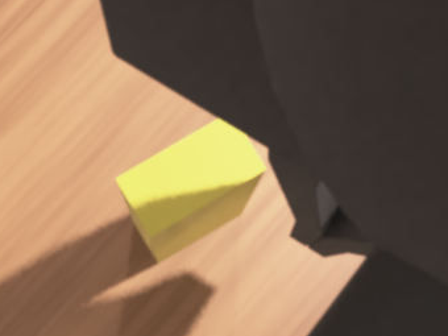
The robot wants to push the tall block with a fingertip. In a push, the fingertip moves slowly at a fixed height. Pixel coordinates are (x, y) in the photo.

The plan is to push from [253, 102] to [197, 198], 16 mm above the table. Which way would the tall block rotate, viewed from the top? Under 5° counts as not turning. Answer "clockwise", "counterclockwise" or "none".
none
